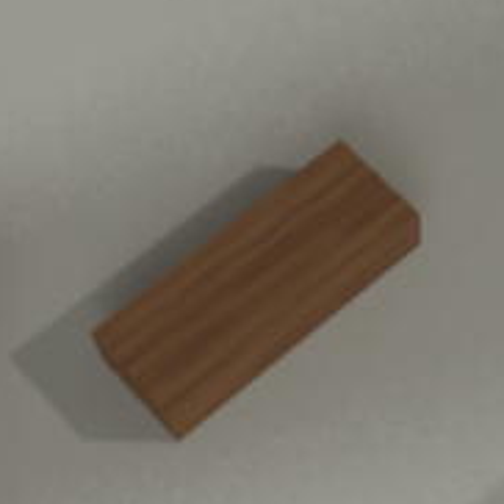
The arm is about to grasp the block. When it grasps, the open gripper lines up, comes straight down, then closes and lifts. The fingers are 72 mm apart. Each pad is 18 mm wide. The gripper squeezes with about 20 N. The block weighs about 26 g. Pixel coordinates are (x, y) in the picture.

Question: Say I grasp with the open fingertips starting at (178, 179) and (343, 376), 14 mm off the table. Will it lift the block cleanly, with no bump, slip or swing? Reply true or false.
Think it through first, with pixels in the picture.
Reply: Way in: clear.
The fingers overlap it by 3 mm from their tips.
Width at the pads: 32 mm
Once gripped, the pads press on it head-on.
Weight: about 26 g
Center of mass: (261, 286), 0 mm horizontally from the middle of where it's gripped
The pads can hold that.
Answer: true
